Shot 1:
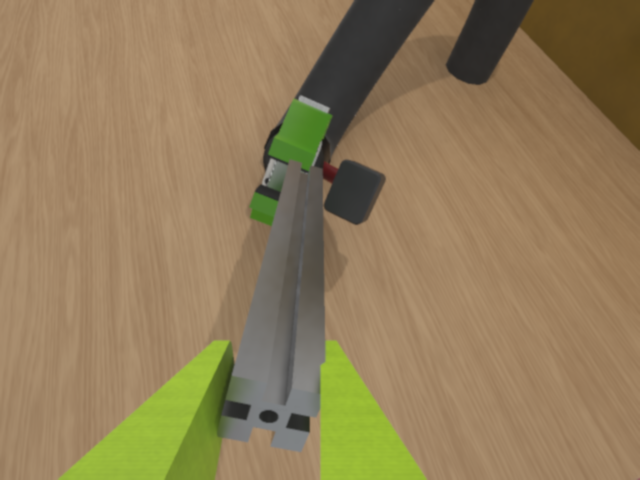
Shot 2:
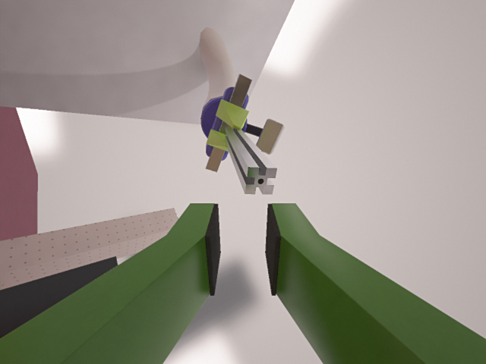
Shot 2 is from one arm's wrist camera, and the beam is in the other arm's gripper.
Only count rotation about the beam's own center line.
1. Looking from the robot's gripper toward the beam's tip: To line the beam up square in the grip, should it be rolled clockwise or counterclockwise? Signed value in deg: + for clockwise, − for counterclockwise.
-17
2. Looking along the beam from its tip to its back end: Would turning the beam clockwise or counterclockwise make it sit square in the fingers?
Clockwise
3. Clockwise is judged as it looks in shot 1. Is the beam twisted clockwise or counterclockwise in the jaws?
Clockwise
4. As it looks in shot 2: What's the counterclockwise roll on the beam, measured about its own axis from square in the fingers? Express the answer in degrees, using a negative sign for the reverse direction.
17
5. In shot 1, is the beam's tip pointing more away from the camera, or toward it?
Away
